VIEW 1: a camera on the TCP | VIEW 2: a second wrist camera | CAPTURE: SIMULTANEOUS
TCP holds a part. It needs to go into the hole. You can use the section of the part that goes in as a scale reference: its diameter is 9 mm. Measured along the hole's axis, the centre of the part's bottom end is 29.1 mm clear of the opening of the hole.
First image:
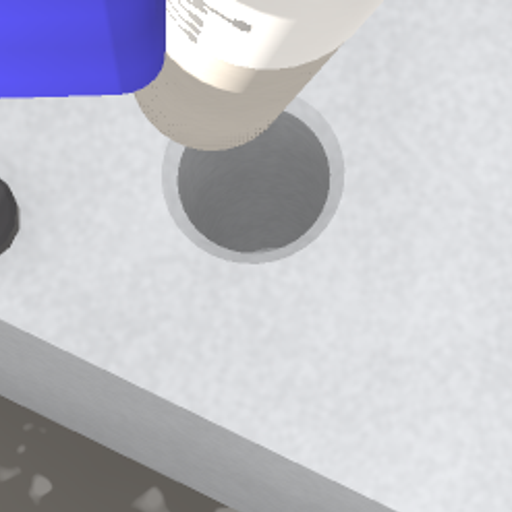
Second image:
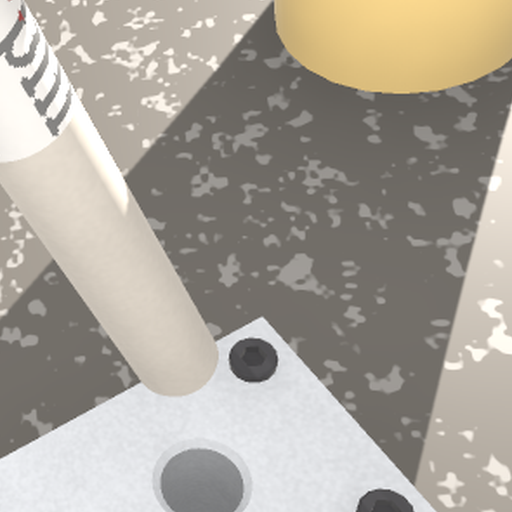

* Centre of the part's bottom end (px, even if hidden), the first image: [210, 69]
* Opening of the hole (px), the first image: [252, 174]
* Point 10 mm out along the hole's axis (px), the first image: [244, 128]
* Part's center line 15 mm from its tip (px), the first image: [225, 36]
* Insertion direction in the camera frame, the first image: [0.05, 0.11, 0.99]
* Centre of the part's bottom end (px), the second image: [179, 363]
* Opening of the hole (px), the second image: [201, 482]
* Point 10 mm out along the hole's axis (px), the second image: [200, 451]
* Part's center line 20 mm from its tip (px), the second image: [117, 266]
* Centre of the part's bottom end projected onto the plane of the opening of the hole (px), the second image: [184, 465]
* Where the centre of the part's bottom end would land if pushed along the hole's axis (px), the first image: [240, 216]

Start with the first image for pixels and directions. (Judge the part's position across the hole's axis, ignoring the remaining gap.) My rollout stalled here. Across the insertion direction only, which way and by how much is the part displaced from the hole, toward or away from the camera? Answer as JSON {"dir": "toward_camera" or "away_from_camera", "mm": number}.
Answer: {"dir": "toward_camera", "mm": 3}

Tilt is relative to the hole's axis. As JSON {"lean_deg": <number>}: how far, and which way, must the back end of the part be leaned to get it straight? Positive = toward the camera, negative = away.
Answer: {"lean_deg": -15}

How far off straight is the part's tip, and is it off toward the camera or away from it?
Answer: 15°, away from the camera
